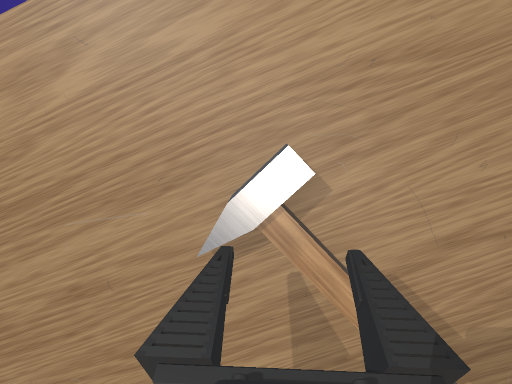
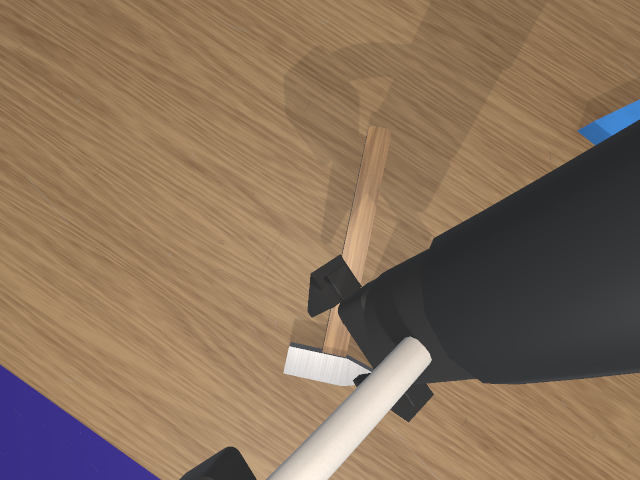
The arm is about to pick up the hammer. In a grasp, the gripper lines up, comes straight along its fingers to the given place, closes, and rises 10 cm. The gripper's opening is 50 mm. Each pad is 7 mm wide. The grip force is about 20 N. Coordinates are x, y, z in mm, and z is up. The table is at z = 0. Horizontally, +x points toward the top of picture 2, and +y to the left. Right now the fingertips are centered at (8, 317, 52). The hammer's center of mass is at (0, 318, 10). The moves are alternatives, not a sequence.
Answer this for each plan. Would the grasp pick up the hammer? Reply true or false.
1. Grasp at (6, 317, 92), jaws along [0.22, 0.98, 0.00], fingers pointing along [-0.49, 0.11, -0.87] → false
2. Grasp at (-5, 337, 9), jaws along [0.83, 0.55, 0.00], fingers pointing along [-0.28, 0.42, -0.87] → false
